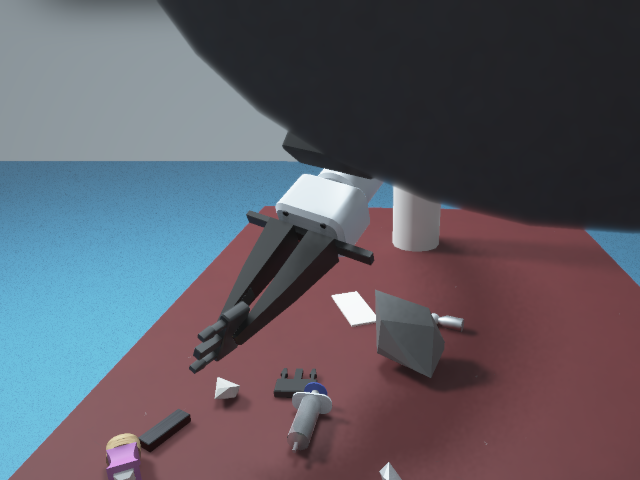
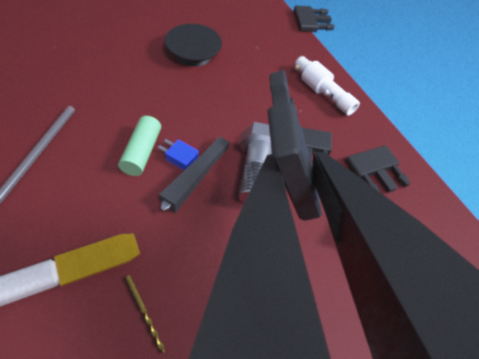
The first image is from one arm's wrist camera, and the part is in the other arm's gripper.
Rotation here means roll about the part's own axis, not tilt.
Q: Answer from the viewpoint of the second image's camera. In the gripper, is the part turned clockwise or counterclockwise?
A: counterclockwise
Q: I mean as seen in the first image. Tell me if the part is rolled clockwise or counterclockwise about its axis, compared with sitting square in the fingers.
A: clockwise
